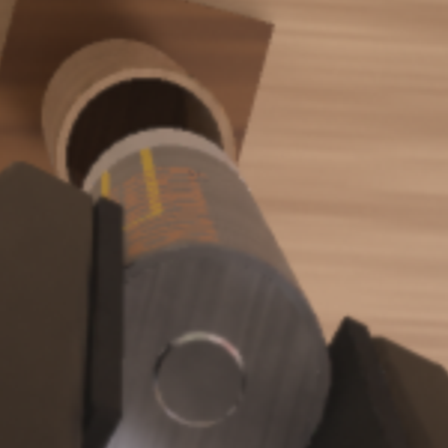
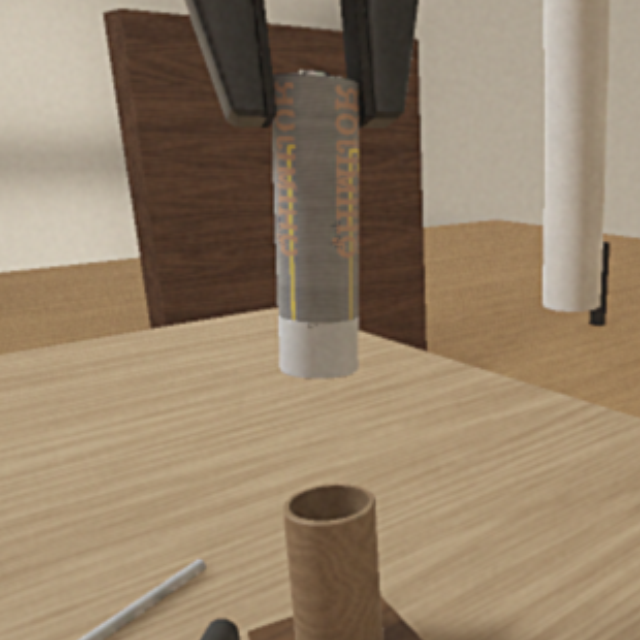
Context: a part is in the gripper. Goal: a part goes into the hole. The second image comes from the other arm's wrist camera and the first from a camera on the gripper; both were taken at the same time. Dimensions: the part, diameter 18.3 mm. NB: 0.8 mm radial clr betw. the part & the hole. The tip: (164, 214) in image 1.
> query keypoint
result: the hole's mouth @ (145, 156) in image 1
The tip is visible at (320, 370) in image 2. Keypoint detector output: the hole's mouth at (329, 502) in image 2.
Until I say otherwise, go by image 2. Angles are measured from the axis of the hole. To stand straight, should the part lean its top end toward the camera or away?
toward
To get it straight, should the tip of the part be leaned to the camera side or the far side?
Lean it 2° to the far side.
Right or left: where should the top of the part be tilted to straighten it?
left
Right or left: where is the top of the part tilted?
right
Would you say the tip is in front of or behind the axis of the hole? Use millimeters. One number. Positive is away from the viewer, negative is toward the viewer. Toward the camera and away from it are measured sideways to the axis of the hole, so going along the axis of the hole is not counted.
1.7
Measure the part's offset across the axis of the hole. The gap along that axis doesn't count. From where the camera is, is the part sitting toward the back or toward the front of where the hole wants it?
back
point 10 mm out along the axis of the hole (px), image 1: (152, 168)
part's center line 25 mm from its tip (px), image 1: (174, 261)
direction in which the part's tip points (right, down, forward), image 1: [-0.03, -0.02, 1.00]
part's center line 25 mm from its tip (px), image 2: (318, 265)
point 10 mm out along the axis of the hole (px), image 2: (326, 466)
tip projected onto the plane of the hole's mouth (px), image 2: (329, 499)
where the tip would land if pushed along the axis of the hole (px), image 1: (136, 166)
